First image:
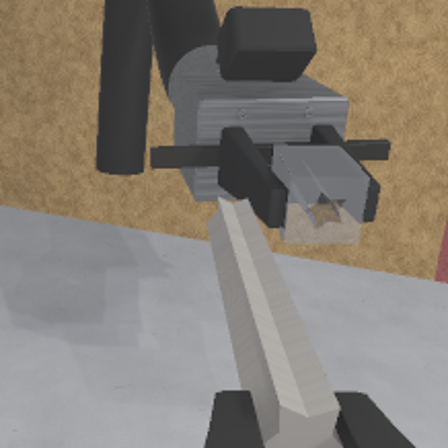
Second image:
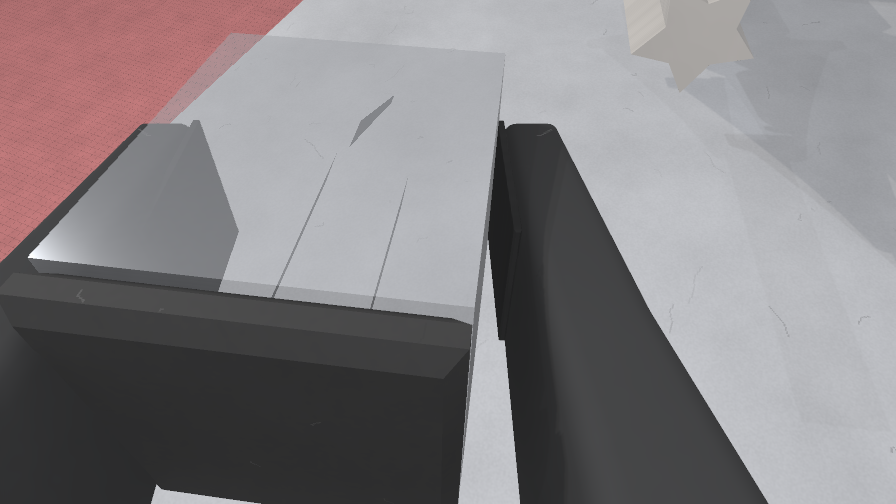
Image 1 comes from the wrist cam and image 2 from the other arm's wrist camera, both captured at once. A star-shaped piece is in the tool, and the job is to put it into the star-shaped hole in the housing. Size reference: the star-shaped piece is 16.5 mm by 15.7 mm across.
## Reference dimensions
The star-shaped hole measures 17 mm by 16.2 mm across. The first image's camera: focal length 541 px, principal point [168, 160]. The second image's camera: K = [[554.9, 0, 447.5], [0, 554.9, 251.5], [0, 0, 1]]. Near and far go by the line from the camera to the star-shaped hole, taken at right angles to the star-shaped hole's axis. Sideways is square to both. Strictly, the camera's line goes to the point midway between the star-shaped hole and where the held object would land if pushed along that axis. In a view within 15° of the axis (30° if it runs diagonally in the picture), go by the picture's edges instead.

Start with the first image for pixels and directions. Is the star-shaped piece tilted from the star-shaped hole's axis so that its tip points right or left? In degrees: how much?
Left, 2°

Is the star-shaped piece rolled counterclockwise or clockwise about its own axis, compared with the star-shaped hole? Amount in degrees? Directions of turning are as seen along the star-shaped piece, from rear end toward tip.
Counterclockwise, 15°

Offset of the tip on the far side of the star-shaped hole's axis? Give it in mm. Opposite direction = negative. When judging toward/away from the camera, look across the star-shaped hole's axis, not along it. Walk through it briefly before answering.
The first image: tip at [230, 216], star-shaped hole at [325, 211]
The second image: tip at [697, 38], star-shaped hole at [376, 154]
Let g be the gap along the axis, d the offset away from the first image's camera, and s the offset to the right in the first image
s ≈ -32.0 mm
In the first image it looks -14.2 mm out along the axis: 0.53 g + 0.84 d + 0.12 s = -14.2
In the second image it looks 30.4 mm out along the axis: 0.62 g - 0.78 d + 0.09 s = 30.4
Solving: g = 21.3 mm, d = -25.8 mm
Final answer: -25.8

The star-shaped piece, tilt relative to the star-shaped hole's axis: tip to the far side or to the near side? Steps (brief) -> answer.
If it were straight, the star-shaped piece would be seen about 29° from end-on
It's seen about 24° from end-on
Its rear end leans 29 - 24 = 5° to the near side, so its tip points to the far side
Final answer: Far side

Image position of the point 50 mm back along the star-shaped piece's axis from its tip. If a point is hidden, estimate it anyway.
[255, 292]

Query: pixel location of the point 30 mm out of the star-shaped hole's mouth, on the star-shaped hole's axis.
[351, 251]

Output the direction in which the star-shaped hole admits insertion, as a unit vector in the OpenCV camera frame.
[-0.02, -0.37, 0.93]

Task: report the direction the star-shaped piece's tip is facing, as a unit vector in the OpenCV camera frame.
[-0.02, -0.29, 0.96]

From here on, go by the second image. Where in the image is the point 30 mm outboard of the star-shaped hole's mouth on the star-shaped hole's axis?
[416, 45]

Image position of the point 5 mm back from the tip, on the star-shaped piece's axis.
[692, 19]

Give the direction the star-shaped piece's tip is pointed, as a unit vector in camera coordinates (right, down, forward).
[-0.13, 0.77, -0.63]

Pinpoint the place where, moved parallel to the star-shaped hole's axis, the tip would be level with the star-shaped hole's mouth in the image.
[733, 126]

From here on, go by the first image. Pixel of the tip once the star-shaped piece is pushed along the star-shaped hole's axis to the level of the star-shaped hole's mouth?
[223, 190]
